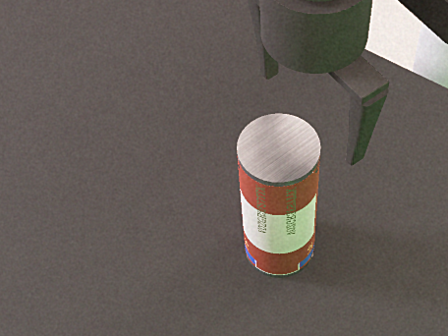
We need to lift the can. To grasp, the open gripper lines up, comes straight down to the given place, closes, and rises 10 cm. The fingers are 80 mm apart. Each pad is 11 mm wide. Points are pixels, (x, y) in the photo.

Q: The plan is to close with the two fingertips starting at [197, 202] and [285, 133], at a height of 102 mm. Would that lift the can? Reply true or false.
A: false
